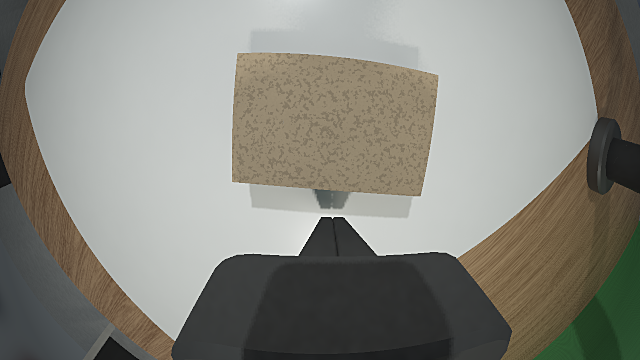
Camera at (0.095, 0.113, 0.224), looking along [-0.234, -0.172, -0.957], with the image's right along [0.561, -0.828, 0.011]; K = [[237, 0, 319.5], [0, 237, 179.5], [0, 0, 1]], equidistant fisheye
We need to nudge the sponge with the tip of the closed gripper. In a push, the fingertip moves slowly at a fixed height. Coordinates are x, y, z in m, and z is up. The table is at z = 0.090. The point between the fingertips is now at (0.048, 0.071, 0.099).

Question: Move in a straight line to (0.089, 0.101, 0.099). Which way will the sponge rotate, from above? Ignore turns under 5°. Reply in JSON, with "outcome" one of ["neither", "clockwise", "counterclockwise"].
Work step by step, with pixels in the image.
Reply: The push goes from (332, 221) to (329, 132).
In the image, it goes mostly up.
The center of mass is at (333, 123).
The push's line passes through the center of mass.
Pushing up, through the center of mass, slides it with almost no turn.
Answer: {"outcome": "neither"}

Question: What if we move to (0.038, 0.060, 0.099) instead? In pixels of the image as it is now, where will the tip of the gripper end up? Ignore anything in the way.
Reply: (336, 241)

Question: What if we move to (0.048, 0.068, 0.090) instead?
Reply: (335, 216)
